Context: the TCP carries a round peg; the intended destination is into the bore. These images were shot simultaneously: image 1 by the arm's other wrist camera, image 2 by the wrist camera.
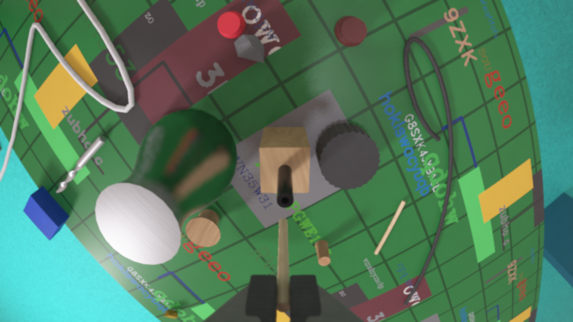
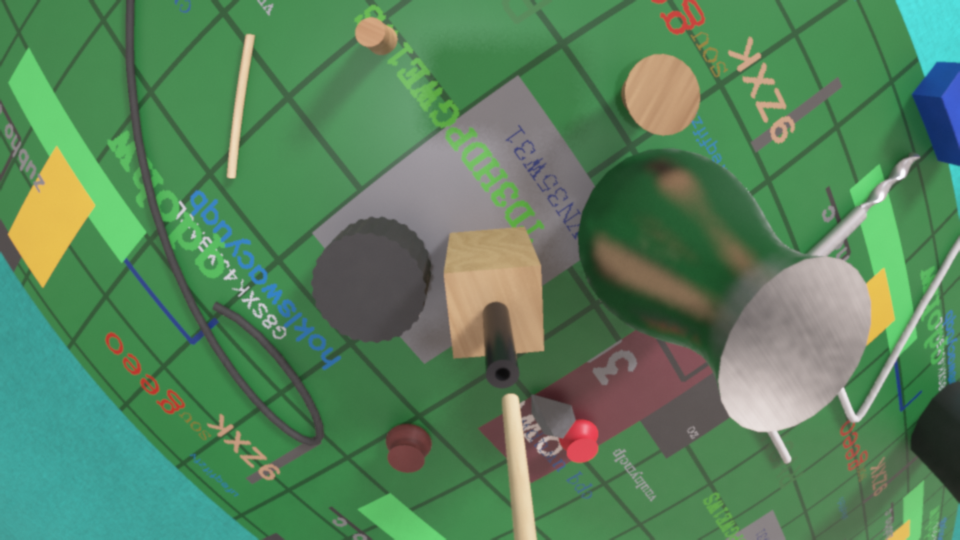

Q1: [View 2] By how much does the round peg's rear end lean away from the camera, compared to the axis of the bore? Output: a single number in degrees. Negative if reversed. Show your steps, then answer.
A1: Tip at (510, 399)
30 mm back along its center line: (520, 493)
If it were straight, that would be at (519, 479)
The difference has a component of 15.6 px away from the camera
At about 3.22 px/mm, that's 15.6 / 3.22 = 4.8 mm
Its rear end leans asin(4.8 / 30) = 9° that way, so its tip points towards the camera
Final answer: 9

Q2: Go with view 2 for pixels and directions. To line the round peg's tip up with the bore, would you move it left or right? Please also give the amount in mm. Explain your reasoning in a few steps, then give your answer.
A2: Tip at (510, 399), bore at (502, 374)
Gap along the axis ≈ 17.7 mm
Pushed straight in, it lands at (505, 365)
Its miss has a component of 4.2 px right
Scale that way ≈ 3.42 px/mm
Offset = 4.2 / 3.42 = 1.2 mm
Final answer: Left, 1.2 mm

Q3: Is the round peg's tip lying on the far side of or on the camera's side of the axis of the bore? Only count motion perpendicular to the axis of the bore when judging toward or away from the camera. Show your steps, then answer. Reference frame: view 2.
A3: View 2: tip at (510, 399), bore at (502, 374)
View 1: tip at (283, 221), bore at (285, 200)
Let g be the gap along the axis, d the offset away from view 2's camera, and s the offset to the right in view 2
s ≈ 1.2 mm
In view 2 it looks 6.9 mm out along the axis: 0.53 g + 0.85 d - 0.01 s = 6.9
In view 1 it looks 11.1 mm out along the axis: 0.49 g - 0.87 d + 0.03 s = 11.1
Solving: g = 17.6 mm, d = -2.8 mm
Final answer: Camera's side
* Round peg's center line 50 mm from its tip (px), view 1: (283, 274)
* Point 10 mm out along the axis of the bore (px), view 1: (285, 209)
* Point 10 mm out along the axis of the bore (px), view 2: (504, 393)
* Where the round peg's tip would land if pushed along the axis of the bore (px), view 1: (283, 204)
